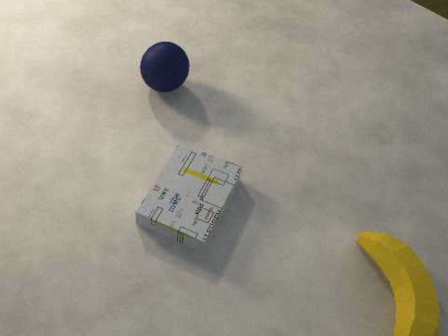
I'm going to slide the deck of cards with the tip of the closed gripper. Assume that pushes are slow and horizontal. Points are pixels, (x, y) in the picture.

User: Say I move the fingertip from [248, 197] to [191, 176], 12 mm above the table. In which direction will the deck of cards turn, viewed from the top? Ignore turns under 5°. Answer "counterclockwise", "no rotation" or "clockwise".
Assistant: counterclockwise
